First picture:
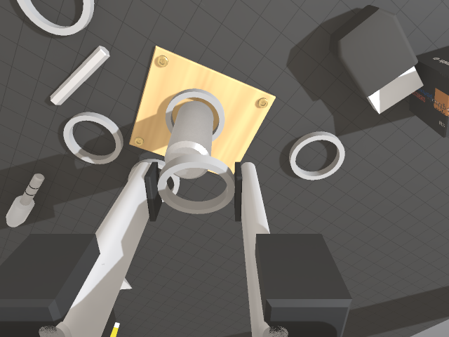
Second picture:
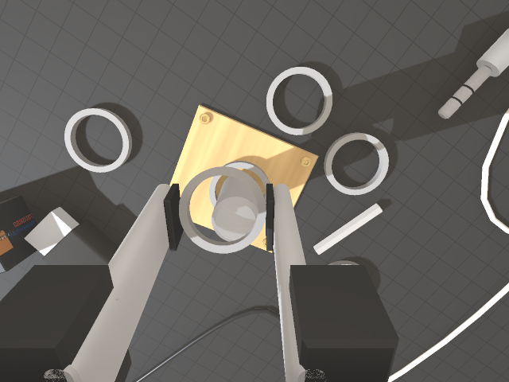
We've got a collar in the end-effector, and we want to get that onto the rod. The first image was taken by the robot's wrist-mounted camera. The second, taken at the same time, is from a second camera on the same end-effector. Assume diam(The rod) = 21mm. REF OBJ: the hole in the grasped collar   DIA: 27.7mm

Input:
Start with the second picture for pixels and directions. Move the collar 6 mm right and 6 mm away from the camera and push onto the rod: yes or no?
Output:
No. Swing the collar's rear end 3 deg right and 8 deg away from the camera, pivoting on its leading end. Then make that move, and guide it straight on.
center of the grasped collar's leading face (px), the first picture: (197, 181)
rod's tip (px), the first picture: (187, 163)
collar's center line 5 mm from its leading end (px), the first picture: (196, 190)
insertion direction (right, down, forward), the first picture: [0.00, -0.58, 0.82]
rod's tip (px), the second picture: (235, 221)
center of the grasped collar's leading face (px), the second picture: (223, 208)
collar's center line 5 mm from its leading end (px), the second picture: (222, 211)
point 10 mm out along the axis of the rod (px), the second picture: (234, 231)
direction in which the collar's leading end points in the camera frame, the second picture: [0.02, -0.13, 0.99]
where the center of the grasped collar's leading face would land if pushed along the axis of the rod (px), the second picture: (224, 205)
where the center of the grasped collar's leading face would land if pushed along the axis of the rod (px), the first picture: (197, 176)
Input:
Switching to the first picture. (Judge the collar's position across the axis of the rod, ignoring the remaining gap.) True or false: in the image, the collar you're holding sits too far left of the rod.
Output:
False
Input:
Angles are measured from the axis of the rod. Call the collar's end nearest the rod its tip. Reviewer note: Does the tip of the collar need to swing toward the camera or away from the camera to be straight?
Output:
The tip needs to swing 8° away from the camera.
